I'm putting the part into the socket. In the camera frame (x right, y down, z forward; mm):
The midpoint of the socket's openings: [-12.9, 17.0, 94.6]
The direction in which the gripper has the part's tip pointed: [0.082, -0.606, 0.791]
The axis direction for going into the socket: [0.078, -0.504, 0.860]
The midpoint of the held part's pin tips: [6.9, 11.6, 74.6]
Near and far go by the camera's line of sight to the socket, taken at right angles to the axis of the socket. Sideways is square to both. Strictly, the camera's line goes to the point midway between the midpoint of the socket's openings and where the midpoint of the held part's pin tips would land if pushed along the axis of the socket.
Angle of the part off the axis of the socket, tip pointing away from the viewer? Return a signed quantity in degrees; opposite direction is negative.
-7
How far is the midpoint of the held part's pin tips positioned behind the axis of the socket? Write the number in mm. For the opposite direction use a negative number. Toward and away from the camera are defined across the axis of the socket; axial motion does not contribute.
-17.6
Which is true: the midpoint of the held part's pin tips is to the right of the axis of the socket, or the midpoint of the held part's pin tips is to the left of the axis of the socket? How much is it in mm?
Right, 18.4 mm
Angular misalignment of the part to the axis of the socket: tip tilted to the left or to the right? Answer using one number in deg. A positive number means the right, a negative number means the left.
-1
